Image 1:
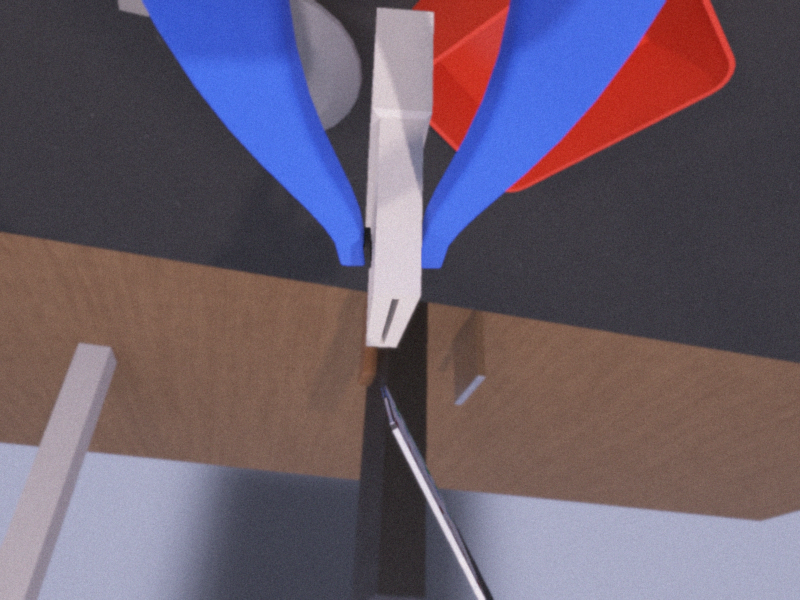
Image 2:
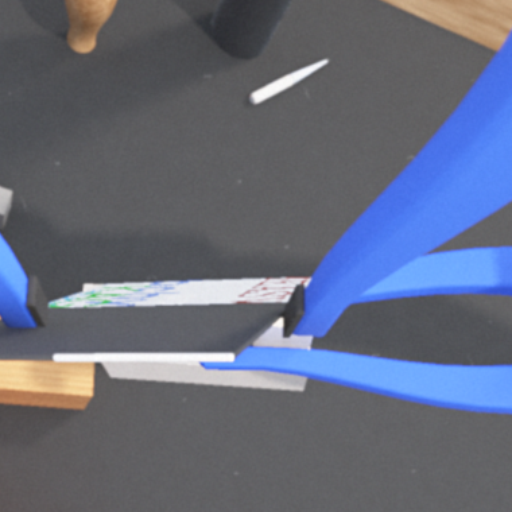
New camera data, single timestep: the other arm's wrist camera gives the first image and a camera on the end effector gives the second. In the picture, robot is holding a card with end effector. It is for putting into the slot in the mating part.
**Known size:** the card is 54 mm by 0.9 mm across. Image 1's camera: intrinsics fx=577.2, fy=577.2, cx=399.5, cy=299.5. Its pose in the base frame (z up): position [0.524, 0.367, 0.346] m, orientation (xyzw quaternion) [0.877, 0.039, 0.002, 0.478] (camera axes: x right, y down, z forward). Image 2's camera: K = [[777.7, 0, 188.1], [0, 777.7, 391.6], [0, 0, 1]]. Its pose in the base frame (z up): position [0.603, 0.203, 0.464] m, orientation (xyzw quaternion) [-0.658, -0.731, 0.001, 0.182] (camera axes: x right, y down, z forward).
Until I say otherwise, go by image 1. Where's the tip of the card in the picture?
(385, 397)
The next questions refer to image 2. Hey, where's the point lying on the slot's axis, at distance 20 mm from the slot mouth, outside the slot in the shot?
(192, 276)
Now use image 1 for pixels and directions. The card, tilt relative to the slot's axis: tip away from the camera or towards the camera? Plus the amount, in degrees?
15° towards
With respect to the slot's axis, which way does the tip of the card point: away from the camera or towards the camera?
Towards
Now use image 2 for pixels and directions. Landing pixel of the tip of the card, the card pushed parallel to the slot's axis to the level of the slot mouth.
(214, 306)
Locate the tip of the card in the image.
(211, 282)
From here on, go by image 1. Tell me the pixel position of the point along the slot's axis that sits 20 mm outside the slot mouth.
(384, 413)
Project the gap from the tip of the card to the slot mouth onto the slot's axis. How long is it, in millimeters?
17 mm
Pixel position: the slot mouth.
(387, 326)
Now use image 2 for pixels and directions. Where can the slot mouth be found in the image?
(197, 306)
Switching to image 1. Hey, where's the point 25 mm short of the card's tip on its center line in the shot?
(436, 497)
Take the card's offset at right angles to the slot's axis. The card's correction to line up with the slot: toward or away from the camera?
Away
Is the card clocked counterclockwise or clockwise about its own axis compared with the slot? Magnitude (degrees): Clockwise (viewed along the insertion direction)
4° counterclockwise
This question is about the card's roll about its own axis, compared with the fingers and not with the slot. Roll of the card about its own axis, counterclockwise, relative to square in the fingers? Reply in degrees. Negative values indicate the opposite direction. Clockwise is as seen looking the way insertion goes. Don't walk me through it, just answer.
6
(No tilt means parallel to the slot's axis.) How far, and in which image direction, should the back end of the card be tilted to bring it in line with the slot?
29° to the left
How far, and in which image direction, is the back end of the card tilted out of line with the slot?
29° to the right
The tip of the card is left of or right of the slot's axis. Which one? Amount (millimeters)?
0 mm
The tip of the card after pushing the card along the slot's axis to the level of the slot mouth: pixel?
(387, 322)
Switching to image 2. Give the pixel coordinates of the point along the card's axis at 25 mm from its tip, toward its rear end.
(179, 296)
